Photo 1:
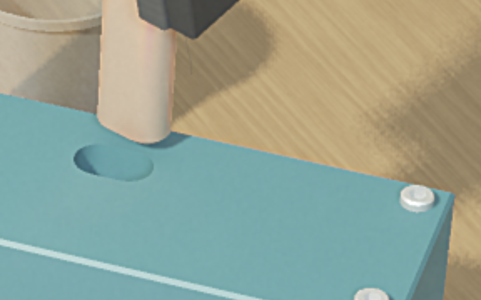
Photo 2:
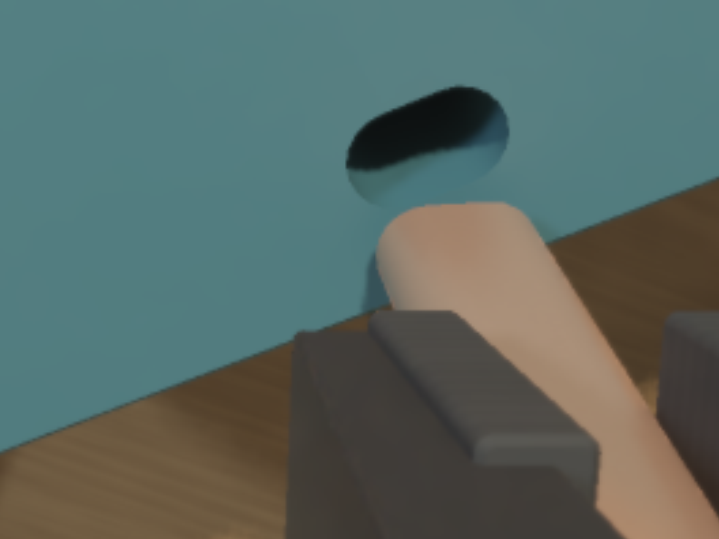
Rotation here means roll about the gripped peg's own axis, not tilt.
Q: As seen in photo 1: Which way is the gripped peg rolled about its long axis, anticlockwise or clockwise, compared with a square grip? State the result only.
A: anticlockwise
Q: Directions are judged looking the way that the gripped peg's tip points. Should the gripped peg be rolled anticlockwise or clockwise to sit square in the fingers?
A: clockwise
